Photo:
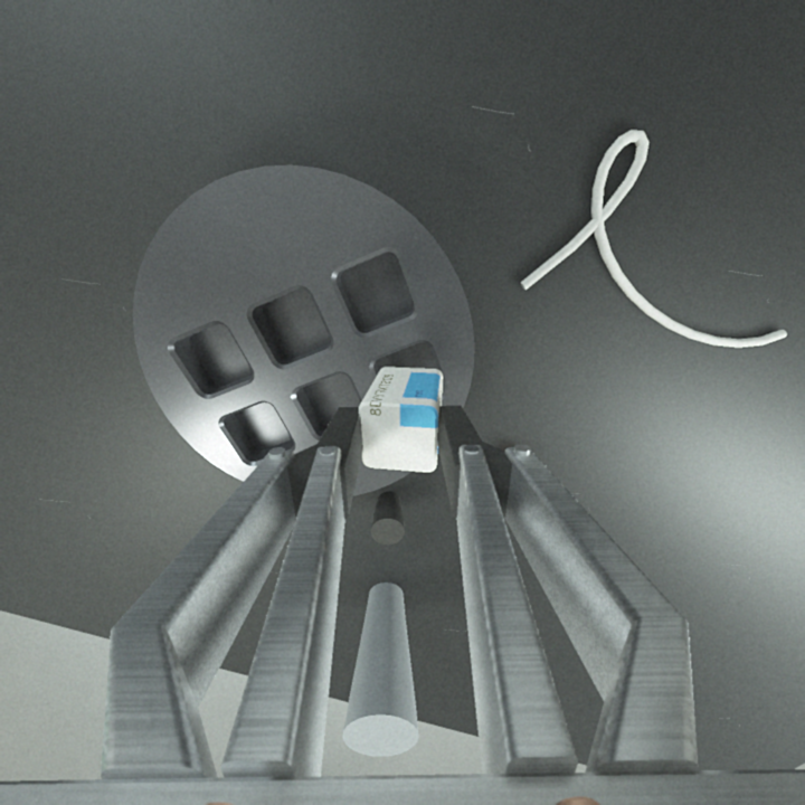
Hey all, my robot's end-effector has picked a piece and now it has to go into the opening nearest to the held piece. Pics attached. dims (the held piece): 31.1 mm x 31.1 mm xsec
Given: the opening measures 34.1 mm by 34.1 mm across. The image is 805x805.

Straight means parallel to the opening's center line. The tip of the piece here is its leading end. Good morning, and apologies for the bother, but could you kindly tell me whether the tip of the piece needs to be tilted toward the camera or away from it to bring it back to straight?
Away

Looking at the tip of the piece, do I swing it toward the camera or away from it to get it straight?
Away

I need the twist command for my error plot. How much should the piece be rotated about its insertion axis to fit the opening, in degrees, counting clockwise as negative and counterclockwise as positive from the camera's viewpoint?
20°

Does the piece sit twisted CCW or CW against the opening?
It sits twisted 20° CW.

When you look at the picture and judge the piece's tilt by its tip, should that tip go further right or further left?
The tip should go further left.

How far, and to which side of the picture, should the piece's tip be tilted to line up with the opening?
9° to the left
